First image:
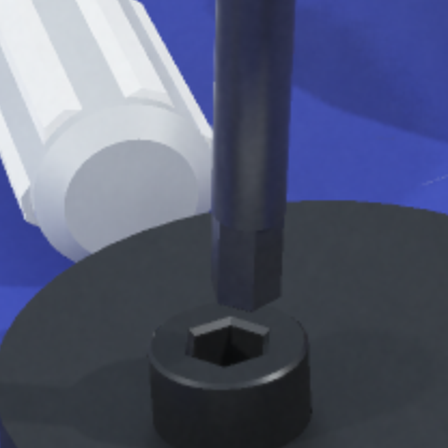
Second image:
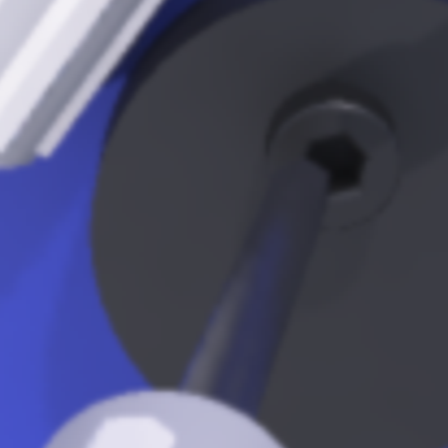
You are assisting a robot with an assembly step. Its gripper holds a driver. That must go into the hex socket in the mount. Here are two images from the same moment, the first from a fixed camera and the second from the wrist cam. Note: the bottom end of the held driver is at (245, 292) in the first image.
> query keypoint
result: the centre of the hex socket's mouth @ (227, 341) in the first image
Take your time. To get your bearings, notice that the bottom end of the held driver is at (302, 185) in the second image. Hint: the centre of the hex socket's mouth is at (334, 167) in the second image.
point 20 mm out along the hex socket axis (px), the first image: (216, 161)
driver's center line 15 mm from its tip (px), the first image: (250, 164)
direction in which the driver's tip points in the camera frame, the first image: [-0.05, 0.79, 0.61]
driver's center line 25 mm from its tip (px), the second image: (271, 264)
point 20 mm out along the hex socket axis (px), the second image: (342, 232)
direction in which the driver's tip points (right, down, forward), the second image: [0.18, -0.44, 0.88]
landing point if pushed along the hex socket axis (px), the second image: (300, 162)
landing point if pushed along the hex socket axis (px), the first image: (249, 359)
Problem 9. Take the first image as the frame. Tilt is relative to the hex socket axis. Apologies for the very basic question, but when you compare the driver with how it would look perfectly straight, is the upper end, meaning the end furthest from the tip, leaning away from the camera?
No
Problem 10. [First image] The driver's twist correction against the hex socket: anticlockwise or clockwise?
The twist correction is clockwise.
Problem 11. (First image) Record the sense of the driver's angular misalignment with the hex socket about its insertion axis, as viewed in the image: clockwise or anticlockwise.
anticlockwise
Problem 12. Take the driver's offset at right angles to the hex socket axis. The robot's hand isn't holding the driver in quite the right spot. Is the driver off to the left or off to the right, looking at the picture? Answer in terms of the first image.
It's off to the right.
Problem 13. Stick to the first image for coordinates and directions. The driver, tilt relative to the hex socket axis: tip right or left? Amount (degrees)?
4.1 degrees left
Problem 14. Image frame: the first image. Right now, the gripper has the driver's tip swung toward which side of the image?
Left
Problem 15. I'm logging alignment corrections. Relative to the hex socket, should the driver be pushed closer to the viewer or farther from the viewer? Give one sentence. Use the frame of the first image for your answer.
It should be pushed farther from the viewer.
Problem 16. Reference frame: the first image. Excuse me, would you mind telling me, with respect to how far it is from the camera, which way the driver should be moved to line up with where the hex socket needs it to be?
Farther from the camera
